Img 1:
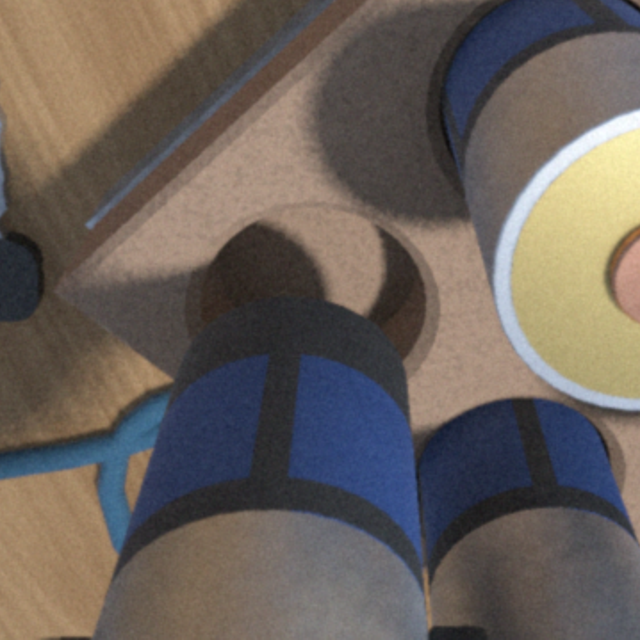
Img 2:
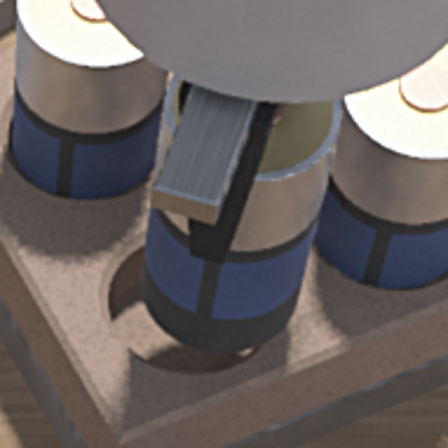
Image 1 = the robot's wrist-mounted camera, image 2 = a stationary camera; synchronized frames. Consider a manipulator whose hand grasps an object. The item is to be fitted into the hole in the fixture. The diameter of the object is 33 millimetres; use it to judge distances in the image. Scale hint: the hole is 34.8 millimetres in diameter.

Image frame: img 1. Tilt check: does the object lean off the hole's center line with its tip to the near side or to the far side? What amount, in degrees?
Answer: 0°
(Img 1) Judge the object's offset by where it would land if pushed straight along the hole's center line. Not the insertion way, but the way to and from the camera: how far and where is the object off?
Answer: 6 mm too far from the camera
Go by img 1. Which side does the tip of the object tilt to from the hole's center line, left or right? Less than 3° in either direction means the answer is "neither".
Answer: neither
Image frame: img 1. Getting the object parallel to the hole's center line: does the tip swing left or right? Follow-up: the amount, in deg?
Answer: 0°
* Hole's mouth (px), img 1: (314, 315)
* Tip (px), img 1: (293, 392)
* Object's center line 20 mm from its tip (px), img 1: (281, 498)
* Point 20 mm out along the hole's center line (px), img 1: (306, 401)
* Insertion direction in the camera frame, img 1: [-0.07, -0.39, 0.92]
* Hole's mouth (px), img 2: (189, 297)
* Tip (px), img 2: (219, 287)
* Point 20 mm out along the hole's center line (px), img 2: (198, 244)
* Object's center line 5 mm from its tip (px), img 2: (221, 273)
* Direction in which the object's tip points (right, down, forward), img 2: [0.04, 0.49, 0.87]
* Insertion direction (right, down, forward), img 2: [0.04, 0.49, 0.87]
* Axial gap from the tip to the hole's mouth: 11 mm
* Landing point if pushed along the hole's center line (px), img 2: (214, 314)
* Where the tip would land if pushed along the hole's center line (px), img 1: (298, 348)
